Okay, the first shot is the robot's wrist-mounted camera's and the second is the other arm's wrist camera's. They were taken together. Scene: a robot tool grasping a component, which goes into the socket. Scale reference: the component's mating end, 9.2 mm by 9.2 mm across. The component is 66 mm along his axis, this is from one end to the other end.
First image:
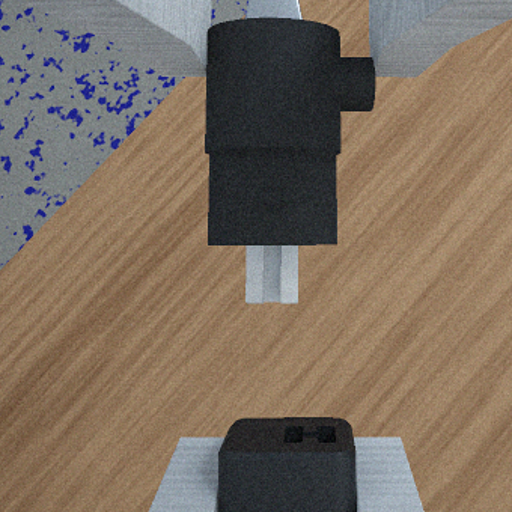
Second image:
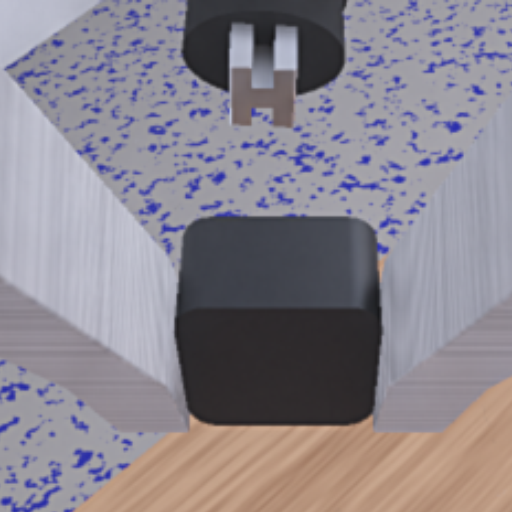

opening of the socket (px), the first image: (309, 434)
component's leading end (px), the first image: (272, 301)
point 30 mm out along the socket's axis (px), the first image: (309, 273)
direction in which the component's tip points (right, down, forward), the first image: [0.00, 0.99, -0.14]
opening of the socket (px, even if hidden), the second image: (310, 276)
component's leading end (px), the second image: (262, 98)
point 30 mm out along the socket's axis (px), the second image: (309, 131)
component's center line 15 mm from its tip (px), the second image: (264, 36)
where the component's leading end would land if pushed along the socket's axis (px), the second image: (257, 225)
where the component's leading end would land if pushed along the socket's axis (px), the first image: (271, 449)
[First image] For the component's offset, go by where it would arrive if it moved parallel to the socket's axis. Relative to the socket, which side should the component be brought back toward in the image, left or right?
Right
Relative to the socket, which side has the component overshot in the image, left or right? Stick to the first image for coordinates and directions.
Left
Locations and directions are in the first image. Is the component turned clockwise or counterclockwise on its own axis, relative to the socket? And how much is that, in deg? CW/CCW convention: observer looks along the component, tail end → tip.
3° counterclockwise
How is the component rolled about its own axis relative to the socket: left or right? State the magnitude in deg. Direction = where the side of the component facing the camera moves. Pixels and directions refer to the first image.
3° right
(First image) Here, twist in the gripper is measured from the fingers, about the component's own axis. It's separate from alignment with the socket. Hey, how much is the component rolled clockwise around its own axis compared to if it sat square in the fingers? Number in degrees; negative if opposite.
-2
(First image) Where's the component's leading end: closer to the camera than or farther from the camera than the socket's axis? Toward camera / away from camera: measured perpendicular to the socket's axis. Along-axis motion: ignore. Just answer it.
closer
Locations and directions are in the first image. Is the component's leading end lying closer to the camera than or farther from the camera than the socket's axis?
closer
